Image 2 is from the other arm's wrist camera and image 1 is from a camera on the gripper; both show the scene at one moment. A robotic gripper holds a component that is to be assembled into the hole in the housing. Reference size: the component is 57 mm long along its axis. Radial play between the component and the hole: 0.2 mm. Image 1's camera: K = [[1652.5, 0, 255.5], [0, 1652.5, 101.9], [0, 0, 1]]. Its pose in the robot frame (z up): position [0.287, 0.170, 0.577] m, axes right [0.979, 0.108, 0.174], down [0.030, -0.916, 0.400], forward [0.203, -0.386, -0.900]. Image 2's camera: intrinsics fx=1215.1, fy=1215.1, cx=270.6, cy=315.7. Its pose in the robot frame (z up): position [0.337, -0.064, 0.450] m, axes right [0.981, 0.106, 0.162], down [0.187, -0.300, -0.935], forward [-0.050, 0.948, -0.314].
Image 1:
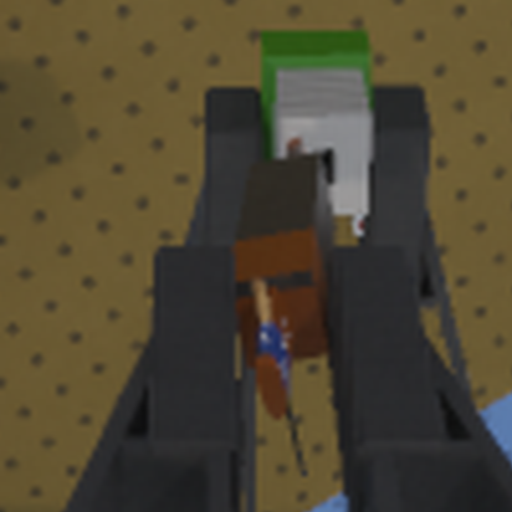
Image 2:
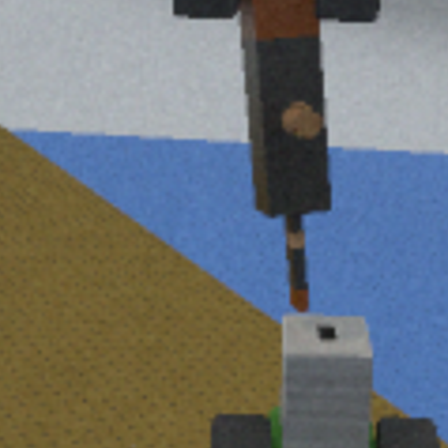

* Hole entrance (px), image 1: (325, 168)
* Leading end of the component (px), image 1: (298, 153)
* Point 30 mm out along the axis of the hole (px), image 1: (344, 302)
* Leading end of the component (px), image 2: (300, 308)
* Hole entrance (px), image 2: (326, 332)
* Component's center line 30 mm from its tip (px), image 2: (282, 76)
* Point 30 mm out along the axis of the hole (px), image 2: (335, 102)
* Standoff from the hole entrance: 2.1 mm
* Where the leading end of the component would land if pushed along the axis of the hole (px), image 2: (299, 323)
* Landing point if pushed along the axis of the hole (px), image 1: (297, 145)
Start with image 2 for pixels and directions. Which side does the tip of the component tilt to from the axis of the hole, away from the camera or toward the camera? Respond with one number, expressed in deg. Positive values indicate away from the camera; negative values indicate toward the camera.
-7
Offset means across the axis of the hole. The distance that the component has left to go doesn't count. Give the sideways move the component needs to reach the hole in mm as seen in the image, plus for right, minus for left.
+3.6 mm
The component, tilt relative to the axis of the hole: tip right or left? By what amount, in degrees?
Right, 6°
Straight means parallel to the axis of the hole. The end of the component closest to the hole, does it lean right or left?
It leans right.
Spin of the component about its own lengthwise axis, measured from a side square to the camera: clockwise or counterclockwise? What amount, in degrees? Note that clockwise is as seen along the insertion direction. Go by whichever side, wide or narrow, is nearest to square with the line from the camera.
Hard to tell from this view: probably between 32° clockwise and 21° counterclockwise. I'd look again from closer, or from another side.
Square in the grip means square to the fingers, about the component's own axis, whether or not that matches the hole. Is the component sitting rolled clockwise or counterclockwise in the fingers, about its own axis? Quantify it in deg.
Hard to tell from this view: probably between 2° counterclockwise and 40° counterclockwise. I'd look again from closer, or from another side.
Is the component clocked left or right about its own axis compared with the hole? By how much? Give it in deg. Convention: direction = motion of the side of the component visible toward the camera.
Unclear from this view: somewhere between 3° left and 35° right. A closer look or another angle would help.
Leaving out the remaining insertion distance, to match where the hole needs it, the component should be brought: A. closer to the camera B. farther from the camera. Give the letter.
A
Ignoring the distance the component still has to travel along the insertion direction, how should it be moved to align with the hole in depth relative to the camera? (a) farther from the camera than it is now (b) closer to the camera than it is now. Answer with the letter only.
b
